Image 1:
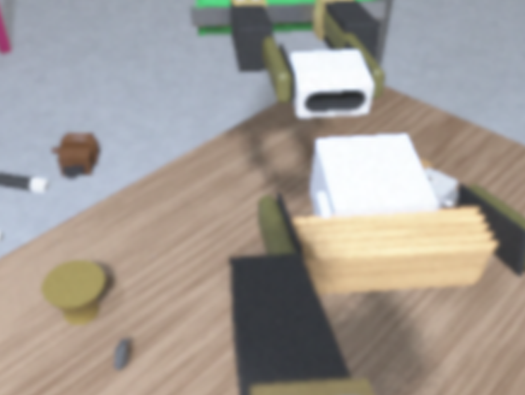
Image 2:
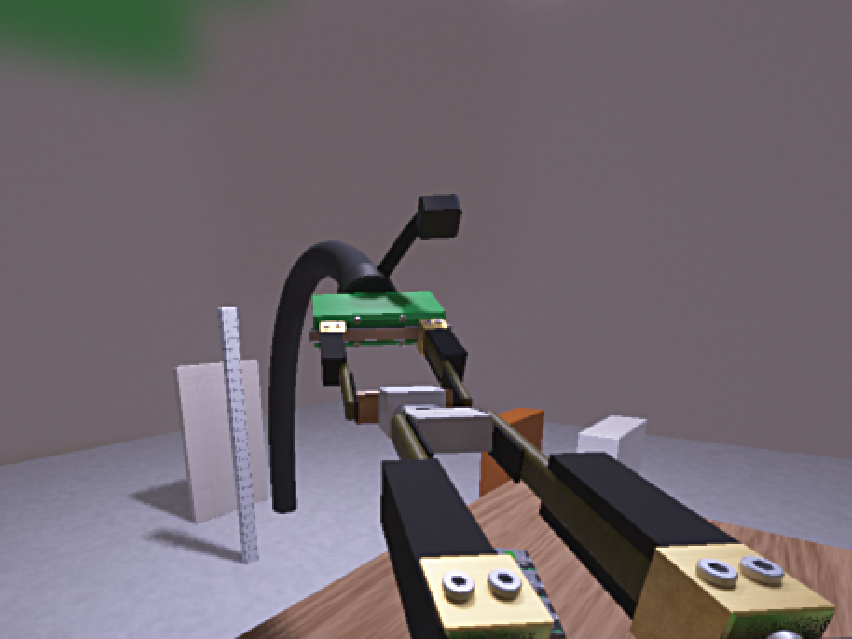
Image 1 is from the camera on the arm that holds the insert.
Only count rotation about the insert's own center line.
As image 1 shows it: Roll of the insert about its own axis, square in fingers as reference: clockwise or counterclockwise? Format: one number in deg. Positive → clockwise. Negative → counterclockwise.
0

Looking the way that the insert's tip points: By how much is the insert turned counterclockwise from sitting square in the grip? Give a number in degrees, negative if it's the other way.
0
